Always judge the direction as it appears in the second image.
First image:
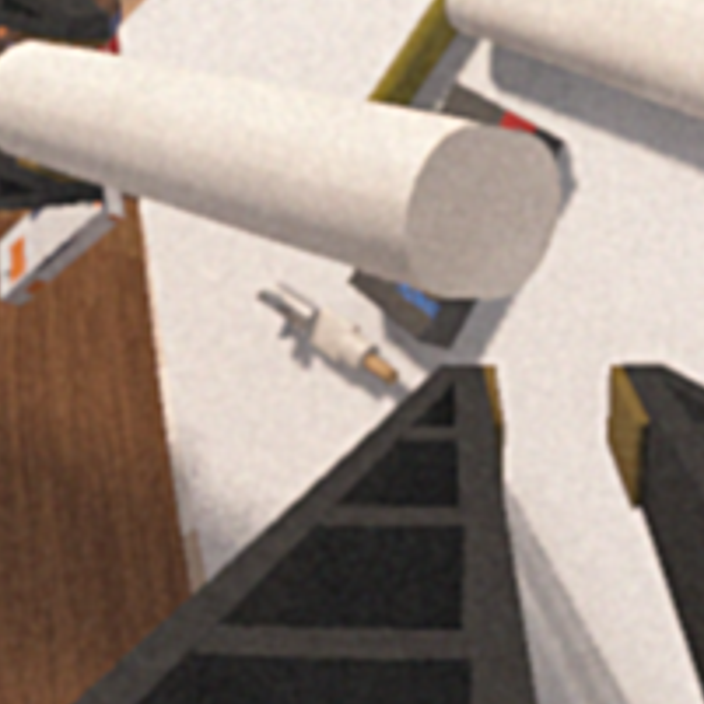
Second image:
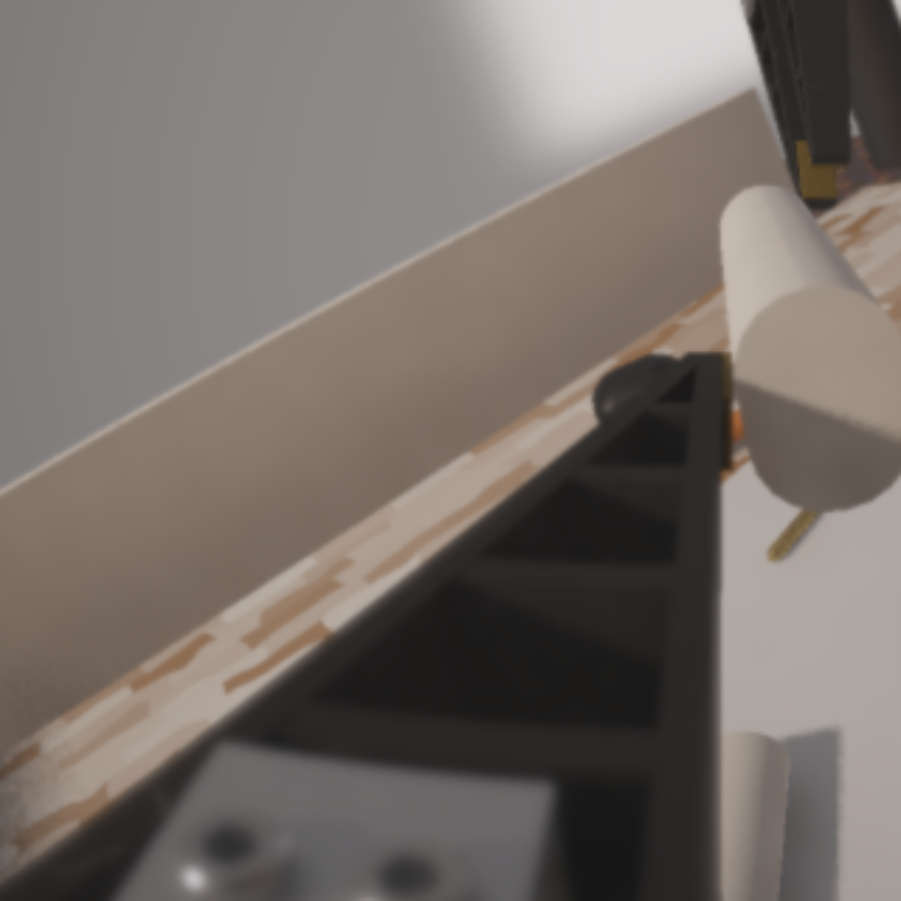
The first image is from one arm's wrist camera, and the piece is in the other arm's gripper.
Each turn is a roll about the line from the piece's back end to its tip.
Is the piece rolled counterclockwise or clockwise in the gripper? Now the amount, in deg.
11 deg counterclockwise

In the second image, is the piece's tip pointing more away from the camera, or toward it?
away
